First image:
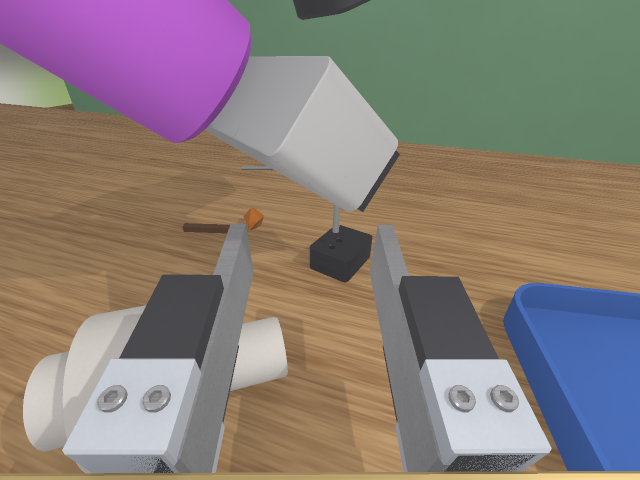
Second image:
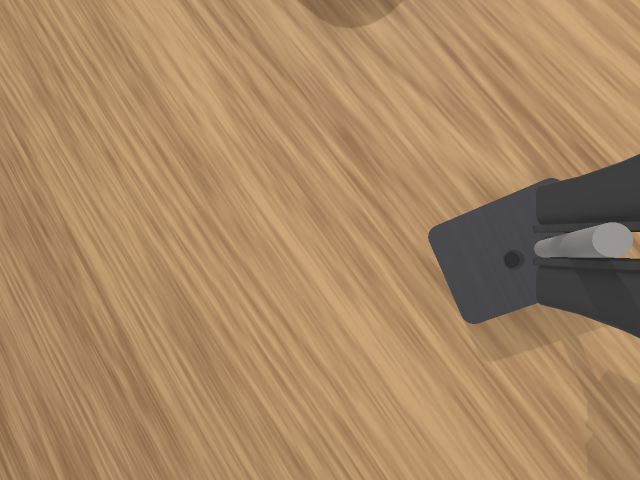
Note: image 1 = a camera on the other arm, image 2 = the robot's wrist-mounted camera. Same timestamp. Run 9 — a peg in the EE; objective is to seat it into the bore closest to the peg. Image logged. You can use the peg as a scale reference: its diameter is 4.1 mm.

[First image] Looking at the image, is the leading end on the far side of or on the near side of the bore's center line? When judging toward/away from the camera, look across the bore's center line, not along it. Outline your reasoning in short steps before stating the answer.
Leading end at (335, 231), bore at (332, 246)
Gap along the axis ≈ 10.1 mm
Pushed straight in, it lands at (334, 245)
Its miss has a component of 2.0 px to the far side
Scale that way ≈ 0.87 px/mm
Offset = 2.0 / 0.87 = 2.3 mm
=> far side
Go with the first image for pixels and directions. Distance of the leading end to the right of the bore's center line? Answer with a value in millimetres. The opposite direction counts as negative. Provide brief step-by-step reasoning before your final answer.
Leading end at (335, 231), bore at (332, 246)
Gap along the axis ≈ 10.1 mm
Pushed straight in, it lands at (334, 245)
Its miss has a component of 2.8 px right
Scale that way ≈ 1.59 px/mm
Offset = 2.8 / 1.59 = 1.8 mm
=> +1.8
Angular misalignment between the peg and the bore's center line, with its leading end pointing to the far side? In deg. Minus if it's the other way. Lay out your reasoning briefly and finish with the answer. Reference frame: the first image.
If it were straight, the peg would be seen about 59° from end-on
It's seen about 59° from end-on
Its rear end leans 59 - 59 = 0°
=> 0
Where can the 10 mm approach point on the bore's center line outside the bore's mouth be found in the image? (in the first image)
(332, 233)
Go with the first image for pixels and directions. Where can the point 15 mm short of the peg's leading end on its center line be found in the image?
(336, 209)
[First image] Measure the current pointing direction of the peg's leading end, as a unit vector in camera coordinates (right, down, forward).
[-0.01, 0.84, 0.54]
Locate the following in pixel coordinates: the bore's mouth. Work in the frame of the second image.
(550, 246)
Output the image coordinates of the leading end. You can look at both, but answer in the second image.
(543, 248)
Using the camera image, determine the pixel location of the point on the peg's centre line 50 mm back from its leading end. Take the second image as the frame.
(601, 241)
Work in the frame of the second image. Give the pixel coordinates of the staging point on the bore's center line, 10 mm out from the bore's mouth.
(557, 245)
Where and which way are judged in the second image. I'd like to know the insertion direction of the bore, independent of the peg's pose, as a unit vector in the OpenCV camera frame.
[0.34, 0.04, 0.94]
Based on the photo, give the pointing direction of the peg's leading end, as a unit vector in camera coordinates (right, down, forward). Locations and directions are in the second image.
[0.34, 0.04, 0.94]
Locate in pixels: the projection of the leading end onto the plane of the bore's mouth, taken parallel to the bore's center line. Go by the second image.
(538, 249)
